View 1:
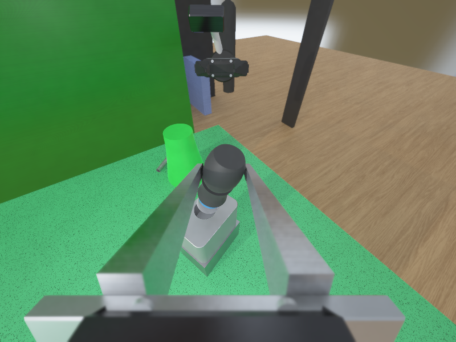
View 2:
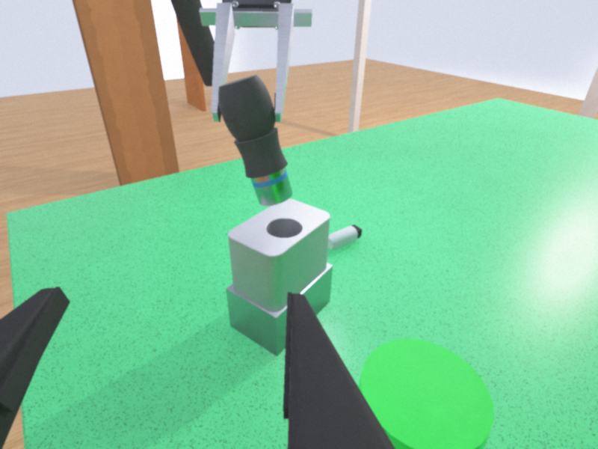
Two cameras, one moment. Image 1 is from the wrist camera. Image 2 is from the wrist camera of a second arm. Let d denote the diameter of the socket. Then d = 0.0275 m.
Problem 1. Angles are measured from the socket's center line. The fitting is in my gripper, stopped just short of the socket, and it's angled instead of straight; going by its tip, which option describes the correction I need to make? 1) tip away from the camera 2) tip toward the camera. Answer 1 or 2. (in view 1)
2

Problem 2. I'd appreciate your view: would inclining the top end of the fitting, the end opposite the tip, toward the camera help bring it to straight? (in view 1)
No

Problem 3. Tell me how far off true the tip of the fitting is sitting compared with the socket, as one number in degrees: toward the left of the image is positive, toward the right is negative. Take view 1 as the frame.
15°

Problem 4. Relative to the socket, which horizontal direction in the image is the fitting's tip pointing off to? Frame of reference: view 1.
Left

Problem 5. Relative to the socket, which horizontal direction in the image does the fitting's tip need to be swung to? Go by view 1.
Right

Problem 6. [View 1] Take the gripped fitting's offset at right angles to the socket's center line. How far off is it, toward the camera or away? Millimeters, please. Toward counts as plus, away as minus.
+7 mm

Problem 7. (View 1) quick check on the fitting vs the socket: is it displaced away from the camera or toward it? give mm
toward the camera, 7 mm

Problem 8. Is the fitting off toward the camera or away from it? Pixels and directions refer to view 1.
toward

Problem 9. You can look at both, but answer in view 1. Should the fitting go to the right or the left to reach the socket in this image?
The left

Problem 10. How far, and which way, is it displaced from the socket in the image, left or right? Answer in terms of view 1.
5 mm right
